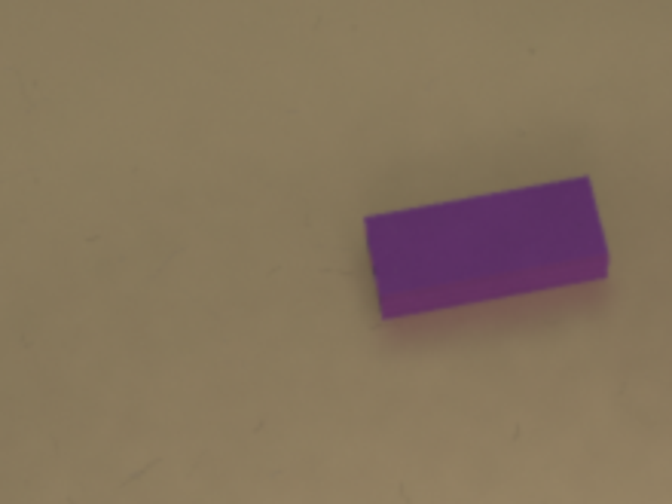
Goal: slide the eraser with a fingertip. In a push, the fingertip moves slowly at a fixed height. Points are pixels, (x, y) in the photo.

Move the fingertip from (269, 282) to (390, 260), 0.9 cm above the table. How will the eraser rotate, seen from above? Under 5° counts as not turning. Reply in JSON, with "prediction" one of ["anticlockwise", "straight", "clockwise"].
{"prediction": "straight"}
